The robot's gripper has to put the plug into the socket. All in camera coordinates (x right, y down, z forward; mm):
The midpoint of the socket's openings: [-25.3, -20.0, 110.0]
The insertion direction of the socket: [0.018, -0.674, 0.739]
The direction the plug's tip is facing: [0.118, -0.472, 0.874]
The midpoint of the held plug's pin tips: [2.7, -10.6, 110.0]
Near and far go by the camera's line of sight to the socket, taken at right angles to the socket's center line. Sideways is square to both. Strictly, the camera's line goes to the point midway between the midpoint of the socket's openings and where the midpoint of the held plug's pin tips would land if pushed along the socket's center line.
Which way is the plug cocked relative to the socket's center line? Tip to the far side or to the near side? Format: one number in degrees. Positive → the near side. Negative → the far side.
-13
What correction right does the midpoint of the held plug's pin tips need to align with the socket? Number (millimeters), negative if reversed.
-29
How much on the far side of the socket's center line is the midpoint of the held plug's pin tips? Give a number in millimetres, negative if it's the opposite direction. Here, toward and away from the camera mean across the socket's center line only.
1
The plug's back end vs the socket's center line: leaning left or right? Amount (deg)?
left, 8°
